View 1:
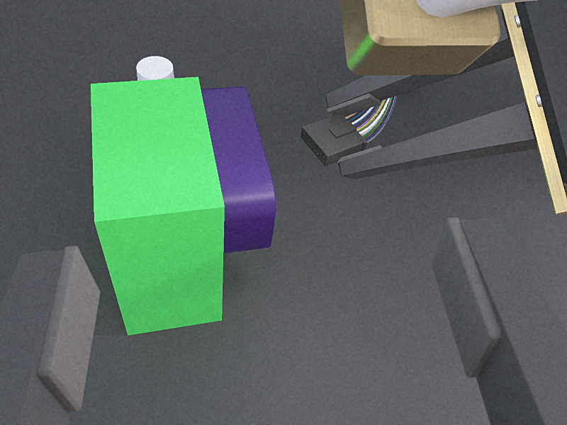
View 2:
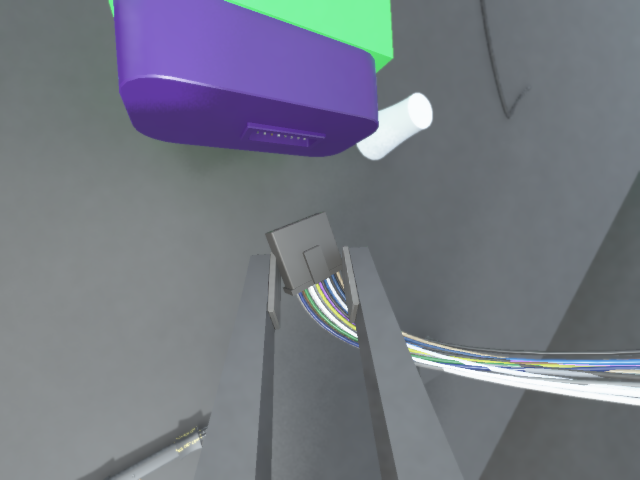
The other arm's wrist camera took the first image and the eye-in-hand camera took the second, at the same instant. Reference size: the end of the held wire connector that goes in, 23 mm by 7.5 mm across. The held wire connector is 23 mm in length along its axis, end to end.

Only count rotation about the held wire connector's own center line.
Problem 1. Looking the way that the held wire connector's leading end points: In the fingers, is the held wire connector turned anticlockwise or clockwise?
clockwise
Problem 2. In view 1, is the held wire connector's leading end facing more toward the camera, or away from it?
toward
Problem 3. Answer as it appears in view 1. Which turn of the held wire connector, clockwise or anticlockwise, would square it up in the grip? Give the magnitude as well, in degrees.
28° clockwise
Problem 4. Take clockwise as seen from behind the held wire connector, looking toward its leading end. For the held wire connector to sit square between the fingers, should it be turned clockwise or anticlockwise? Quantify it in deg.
28° anticlockwise
